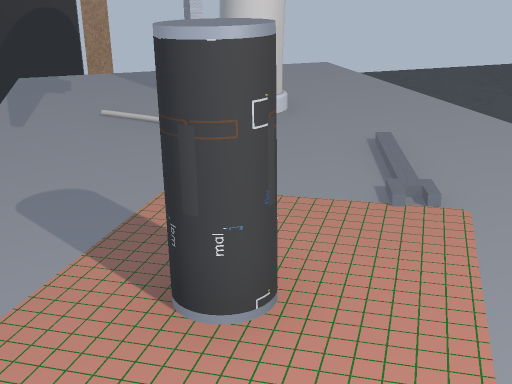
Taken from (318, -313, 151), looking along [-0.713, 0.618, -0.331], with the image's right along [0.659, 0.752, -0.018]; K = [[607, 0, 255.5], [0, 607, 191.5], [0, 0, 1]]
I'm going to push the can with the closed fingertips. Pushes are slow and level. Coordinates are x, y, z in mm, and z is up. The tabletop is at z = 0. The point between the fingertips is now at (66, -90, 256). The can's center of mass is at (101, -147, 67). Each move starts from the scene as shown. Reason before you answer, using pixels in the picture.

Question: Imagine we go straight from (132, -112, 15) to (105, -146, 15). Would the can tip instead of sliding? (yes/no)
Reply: Center of mass: (220, 169)
Path: (318, 269) to (230, 272)
The push is 15 mm up, and the edge of the base is 26 mm past the center of mass.
Tipping takes table friction over about 1.7, and most tables have less.
Answer: no

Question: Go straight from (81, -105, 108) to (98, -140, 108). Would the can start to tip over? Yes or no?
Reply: Center of mass: (220, 169)
Path: (257, 69) to (224, 80)
The push is 108 mm up, and the edge of the base is 26 mm past the center of mass.
Tipping takes table friction over about 0.2, and most tables have more.
Answer: Yes
